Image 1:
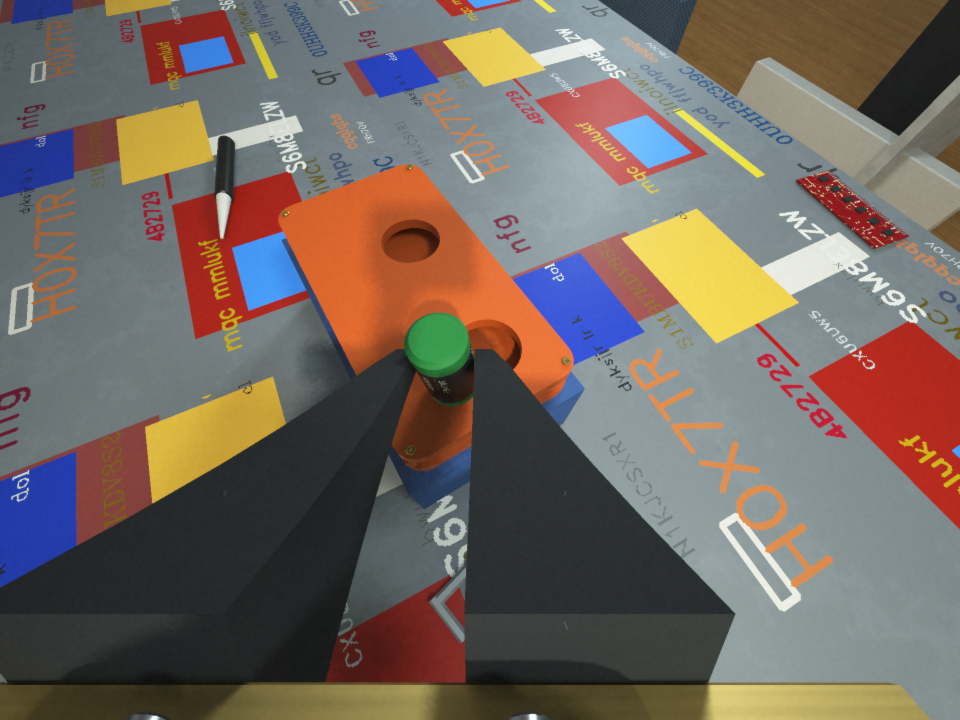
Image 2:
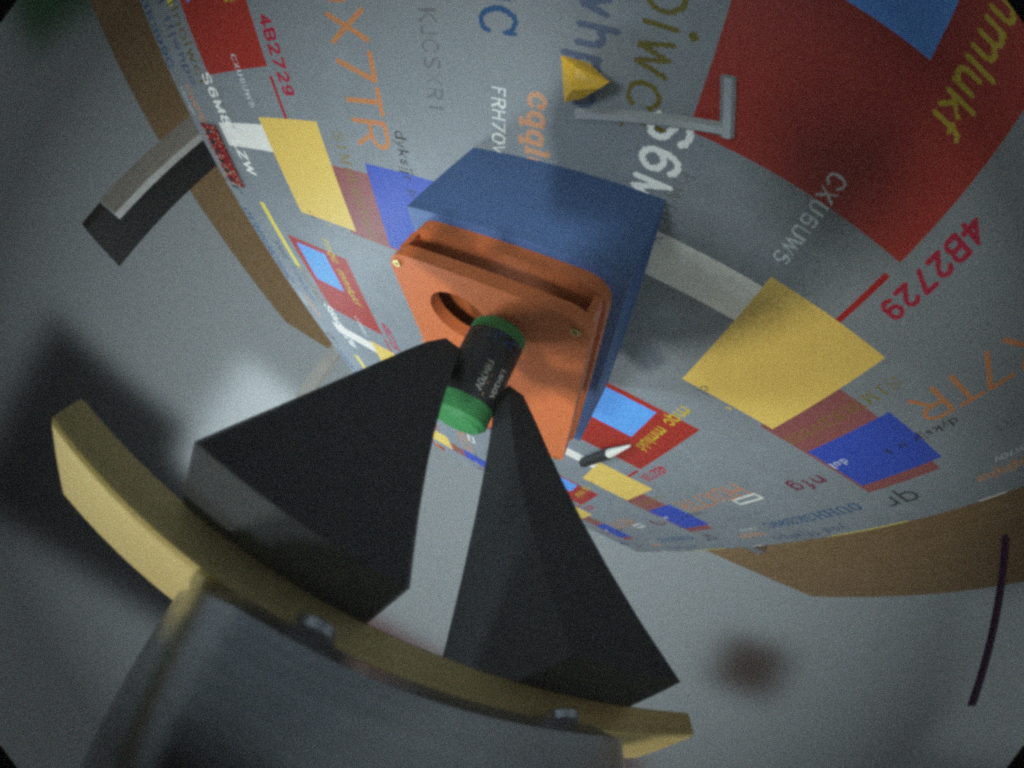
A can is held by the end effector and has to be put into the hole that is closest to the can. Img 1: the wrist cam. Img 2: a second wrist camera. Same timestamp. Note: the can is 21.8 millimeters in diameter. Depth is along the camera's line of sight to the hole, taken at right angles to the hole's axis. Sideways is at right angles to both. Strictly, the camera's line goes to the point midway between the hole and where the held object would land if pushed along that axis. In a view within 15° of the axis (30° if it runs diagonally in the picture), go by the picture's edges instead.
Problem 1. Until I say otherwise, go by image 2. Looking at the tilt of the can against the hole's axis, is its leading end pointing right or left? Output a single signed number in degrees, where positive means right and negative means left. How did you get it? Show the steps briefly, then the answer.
Leading end at (501, 329)
30 mm back along its center line: (467, 396)
If it were straight, that would be at (459, 392)
The difference has a component of 8.8 px right
At about 2.8 px/mm, that's 8.8 / 2.8 = 3.1 mm
Its back end leans asin(3.1 / 30) = 6° that way, so its leading end points left
=> -6

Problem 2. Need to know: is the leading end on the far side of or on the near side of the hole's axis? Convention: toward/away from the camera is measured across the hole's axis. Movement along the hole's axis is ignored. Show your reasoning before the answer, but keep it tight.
Image 2: leading end at (501, 329), hole at (460, 317)
Image 1: leading end at (454, 383), hole at (487, 348)
Let g be the gap along the axis, d the offset away from image 2's camera, and s the offset to the right in image 2
s ≈ 16.2 mm
In image 2 it looks -5.5 mm out along the axis: 0.9 g + 0.43 d - 0.02 s = -5.5
In image 1 it looks -15.7 mm out along the axis: 0.5 g + 0.86 d - 0.13 s = -15.7
Solving: g = 2.5 mm, d = -17.3 mm
=> Near side

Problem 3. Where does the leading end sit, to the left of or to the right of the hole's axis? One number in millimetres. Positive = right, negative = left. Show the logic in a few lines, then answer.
Leading end at (501, 329), hole at (460, 317)
Gap along the axis ≈ 2.6 mm
Pushed straight in, it lands at (504, 324)
Its miss has a component of 39.6 px right
Scale that way ≈ 2.45 px/mm
Offset = 39.6 / 2.45 = 16.2 mm
=> 16.2
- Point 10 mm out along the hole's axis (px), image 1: (487, 336)
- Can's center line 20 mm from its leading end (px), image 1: (445, 363)
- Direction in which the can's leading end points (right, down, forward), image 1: [0.10, 0.41, 0.91]
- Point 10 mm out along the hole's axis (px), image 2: (448, 335)
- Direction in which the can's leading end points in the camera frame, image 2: [0.38, -0.84, 0.38]
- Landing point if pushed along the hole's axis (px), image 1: (454, 386)
